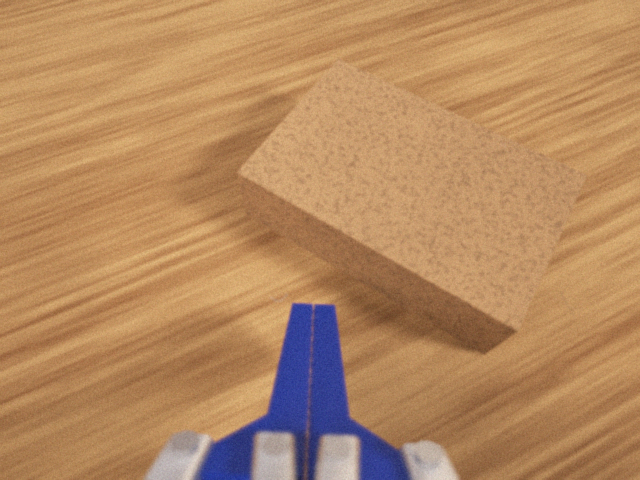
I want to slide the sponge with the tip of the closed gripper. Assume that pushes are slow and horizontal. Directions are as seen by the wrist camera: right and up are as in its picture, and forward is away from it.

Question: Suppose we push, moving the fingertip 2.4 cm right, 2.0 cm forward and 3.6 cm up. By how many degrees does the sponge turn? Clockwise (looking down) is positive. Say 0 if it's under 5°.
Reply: 0
